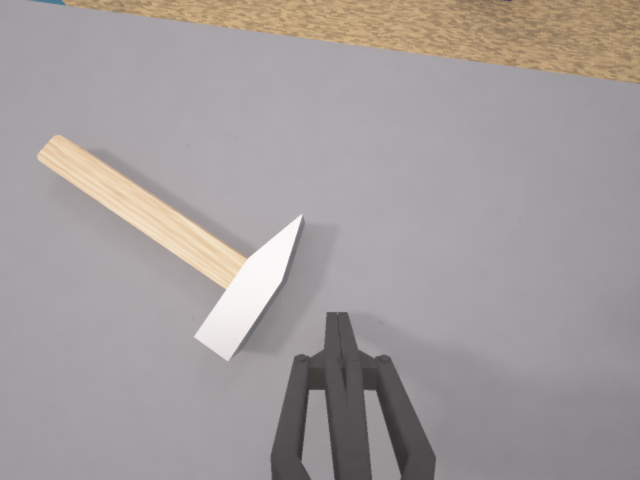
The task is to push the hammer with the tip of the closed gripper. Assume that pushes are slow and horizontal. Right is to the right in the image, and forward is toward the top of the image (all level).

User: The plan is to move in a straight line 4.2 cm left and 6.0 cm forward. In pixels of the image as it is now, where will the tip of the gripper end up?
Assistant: (277, 233)

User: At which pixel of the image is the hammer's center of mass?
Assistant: (243, 282)

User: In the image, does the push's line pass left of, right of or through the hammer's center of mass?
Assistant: Right of it

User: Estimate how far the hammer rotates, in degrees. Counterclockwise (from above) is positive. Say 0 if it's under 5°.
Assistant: 22
